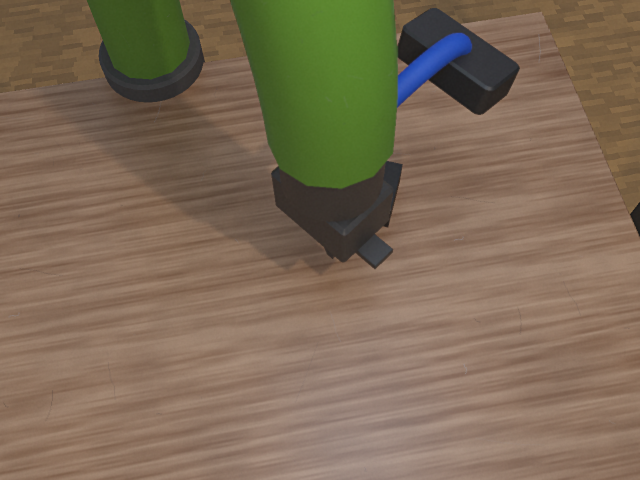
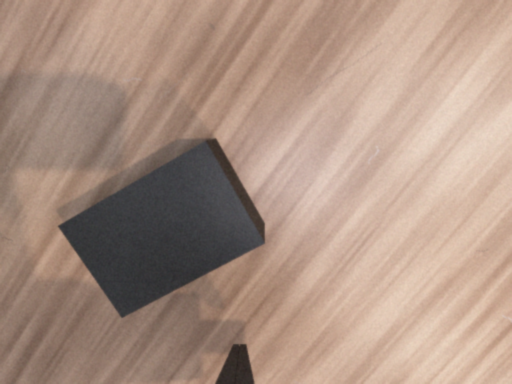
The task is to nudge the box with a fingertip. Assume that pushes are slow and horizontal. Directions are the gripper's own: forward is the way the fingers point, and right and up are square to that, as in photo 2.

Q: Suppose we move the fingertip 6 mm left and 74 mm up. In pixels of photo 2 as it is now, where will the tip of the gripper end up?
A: (223, 184)

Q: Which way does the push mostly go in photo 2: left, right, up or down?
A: up

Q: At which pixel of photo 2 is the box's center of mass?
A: (170, 224)

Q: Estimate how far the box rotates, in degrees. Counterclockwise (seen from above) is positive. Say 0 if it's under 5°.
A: 40
